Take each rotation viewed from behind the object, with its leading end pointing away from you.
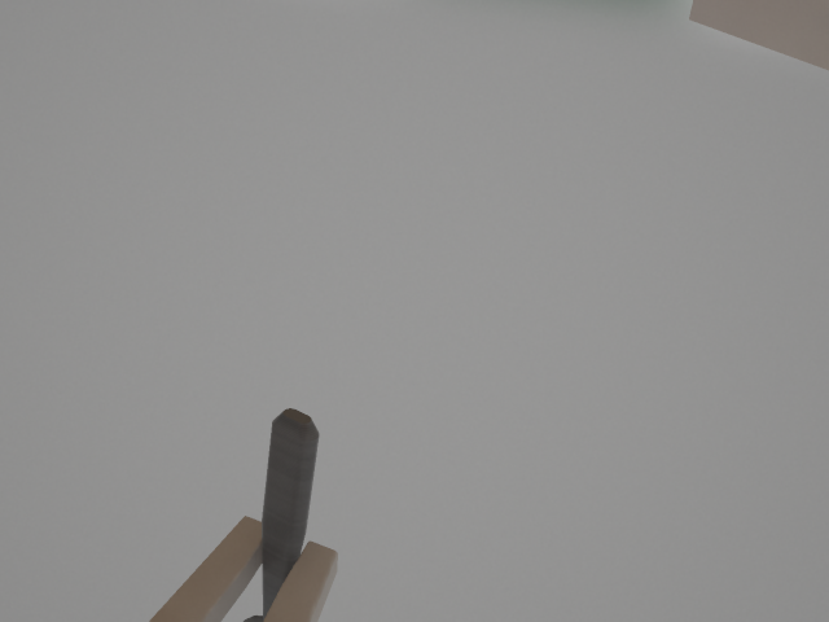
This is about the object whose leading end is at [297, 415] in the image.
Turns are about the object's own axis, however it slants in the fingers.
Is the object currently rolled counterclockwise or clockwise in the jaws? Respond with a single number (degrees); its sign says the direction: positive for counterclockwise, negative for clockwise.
10
